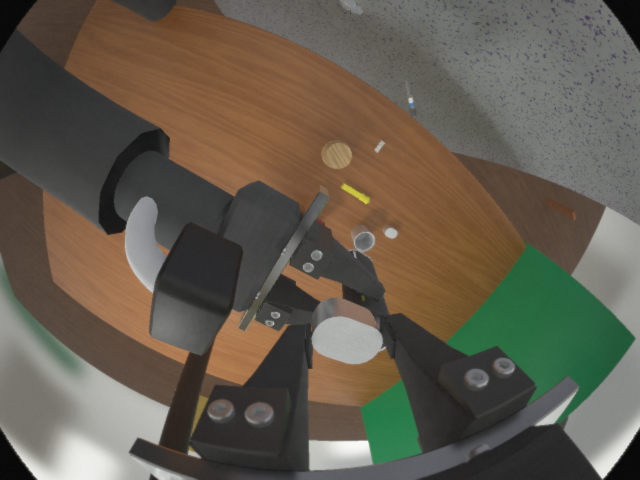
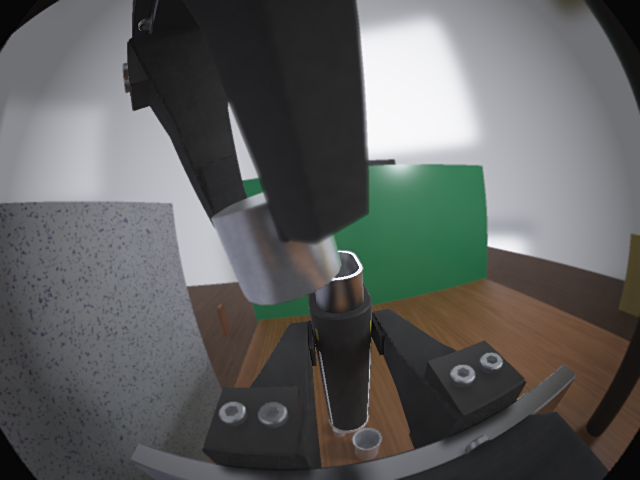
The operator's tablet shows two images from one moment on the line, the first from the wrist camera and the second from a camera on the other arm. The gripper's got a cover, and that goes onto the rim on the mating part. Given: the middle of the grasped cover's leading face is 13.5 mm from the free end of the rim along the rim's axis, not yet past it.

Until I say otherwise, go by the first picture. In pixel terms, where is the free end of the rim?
(371, 339)
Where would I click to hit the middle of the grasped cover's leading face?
(343, 321)
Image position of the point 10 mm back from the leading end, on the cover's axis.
(346, 333)
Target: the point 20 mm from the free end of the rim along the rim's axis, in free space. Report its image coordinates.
(375, 365)
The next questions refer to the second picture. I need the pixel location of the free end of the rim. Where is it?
(335, 263)
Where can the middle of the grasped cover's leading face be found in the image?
(290, 266)
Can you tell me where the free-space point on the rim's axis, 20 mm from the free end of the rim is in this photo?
(330, 209)
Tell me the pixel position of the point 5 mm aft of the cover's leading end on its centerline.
(283, 246)
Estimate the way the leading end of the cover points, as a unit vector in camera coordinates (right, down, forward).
[0.27, 0.91, 0.32]
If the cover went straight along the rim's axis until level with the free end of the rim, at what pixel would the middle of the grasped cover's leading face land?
(299, 315)
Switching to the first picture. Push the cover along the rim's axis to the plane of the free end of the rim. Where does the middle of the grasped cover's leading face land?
(342, 304)
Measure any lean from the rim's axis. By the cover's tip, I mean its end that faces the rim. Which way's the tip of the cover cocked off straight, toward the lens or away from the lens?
Away
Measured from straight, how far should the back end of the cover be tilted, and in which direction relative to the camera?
8°, away from the camera
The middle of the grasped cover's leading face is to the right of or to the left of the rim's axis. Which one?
left
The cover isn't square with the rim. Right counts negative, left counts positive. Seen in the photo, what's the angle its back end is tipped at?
-6°
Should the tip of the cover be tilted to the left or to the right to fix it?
The tip should be tilted to the right.
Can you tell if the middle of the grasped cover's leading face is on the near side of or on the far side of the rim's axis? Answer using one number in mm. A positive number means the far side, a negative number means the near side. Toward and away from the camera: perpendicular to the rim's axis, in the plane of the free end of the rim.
-29.2
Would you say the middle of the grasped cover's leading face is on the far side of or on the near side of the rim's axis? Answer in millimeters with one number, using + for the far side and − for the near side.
-29.2
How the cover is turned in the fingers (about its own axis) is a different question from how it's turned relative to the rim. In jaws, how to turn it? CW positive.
-32°
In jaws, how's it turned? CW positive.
+32°
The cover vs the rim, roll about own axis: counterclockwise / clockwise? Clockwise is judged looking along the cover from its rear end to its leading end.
counterclockwise
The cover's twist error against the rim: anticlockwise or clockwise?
The twist error is anticlockwise.
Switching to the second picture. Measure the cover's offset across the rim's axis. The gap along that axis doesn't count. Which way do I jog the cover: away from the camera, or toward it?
away
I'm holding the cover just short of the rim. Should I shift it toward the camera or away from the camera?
I should shift it away from the camera.
